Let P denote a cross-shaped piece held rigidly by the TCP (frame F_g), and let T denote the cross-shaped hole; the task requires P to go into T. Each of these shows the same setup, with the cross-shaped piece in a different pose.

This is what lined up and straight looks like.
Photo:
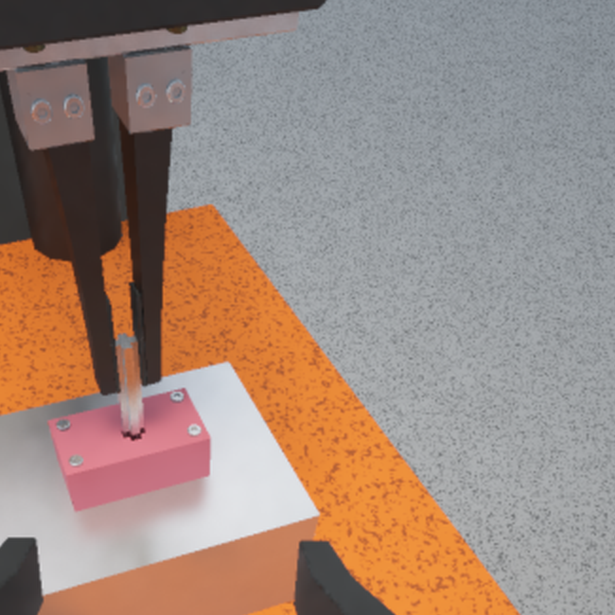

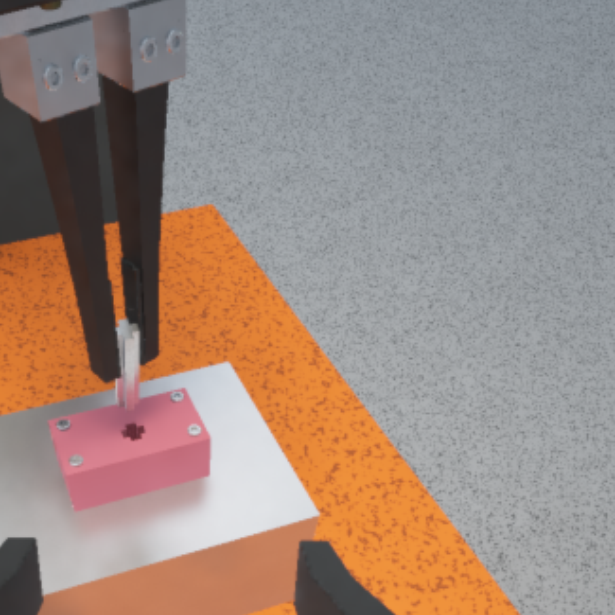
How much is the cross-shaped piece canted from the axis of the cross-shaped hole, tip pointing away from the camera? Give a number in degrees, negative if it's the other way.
13

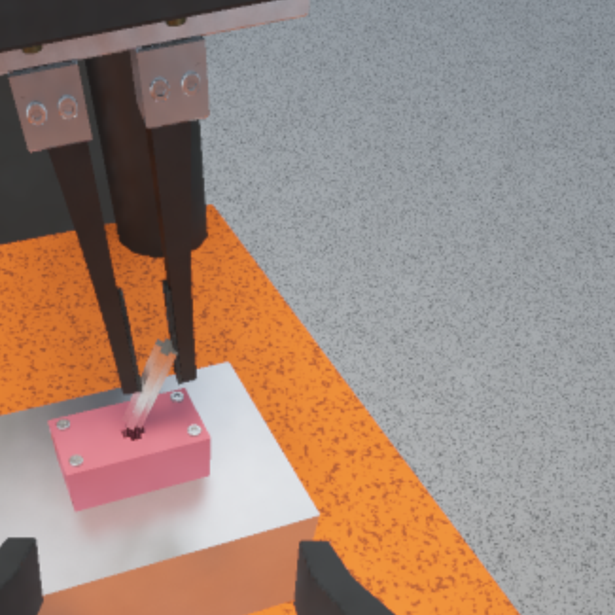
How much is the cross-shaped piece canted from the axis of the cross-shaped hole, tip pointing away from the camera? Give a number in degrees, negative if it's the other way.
7

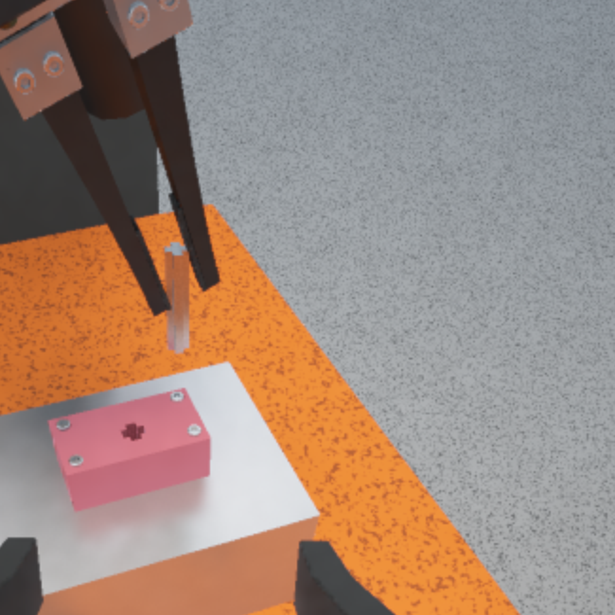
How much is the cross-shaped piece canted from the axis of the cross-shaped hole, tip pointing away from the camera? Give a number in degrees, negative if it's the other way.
0
